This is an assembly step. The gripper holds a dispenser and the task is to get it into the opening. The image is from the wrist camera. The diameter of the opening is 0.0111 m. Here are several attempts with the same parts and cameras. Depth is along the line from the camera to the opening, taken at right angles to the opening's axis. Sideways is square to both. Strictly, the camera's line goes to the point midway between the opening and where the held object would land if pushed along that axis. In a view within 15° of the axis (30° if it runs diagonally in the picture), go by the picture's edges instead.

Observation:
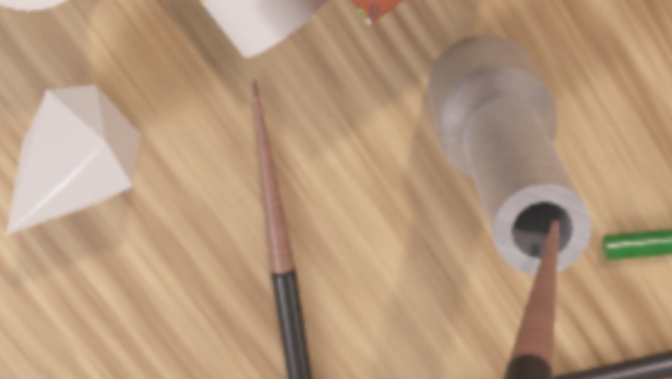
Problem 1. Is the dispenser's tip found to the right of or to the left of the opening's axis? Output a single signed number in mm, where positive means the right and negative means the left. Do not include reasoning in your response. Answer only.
3
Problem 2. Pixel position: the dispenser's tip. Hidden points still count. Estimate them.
(555, 223)

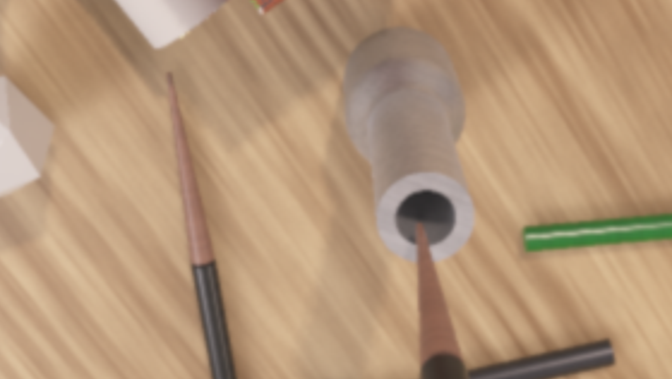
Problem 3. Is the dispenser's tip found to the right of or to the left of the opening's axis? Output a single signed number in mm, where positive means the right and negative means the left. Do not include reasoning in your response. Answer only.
-1
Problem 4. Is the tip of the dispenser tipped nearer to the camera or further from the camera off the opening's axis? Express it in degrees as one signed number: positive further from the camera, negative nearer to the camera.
0
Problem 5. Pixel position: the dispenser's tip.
(419, 226)

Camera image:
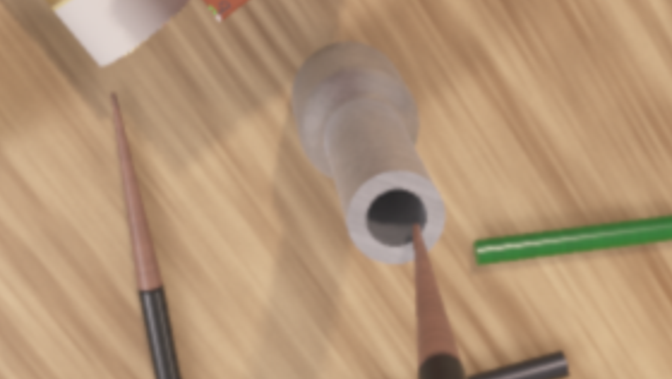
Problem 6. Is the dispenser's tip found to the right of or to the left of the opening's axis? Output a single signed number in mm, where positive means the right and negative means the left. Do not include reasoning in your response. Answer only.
3
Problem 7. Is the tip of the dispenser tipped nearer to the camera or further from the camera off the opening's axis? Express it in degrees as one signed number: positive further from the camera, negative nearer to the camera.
-1
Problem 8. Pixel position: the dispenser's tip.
(416, 227)
